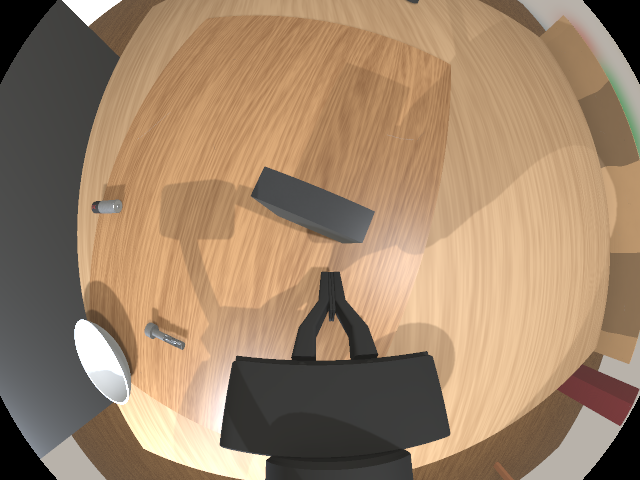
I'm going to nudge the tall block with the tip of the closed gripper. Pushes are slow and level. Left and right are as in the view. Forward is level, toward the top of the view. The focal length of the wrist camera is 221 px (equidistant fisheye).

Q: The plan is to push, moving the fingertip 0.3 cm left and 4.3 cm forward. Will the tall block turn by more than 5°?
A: Yes.

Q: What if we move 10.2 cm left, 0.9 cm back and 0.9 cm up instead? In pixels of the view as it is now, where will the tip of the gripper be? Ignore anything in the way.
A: [196, 288]

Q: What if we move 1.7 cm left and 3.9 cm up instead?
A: [304, 289]

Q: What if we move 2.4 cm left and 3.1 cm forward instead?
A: [296, 235]

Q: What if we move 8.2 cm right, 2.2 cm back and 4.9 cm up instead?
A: [464, 319]
